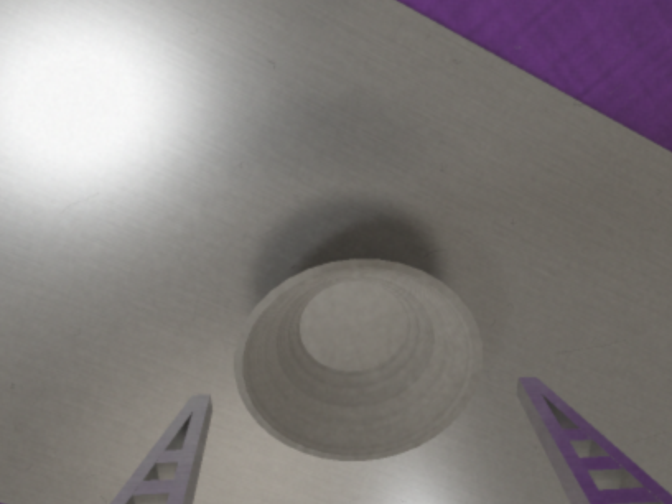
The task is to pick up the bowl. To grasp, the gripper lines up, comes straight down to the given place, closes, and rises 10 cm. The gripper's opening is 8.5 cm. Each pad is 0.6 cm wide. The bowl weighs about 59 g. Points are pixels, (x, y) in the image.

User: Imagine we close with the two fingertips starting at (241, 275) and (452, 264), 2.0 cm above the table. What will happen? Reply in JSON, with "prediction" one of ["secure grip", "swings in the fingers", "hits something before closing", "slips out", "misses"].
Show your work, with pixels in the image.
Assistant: Way in: clear.
The fingers overlap it by 1.2 cm from their tips.
They meet a corner or a slope.
That's too steep for friction to hold.
Answer: {"prediction": "slips out"}
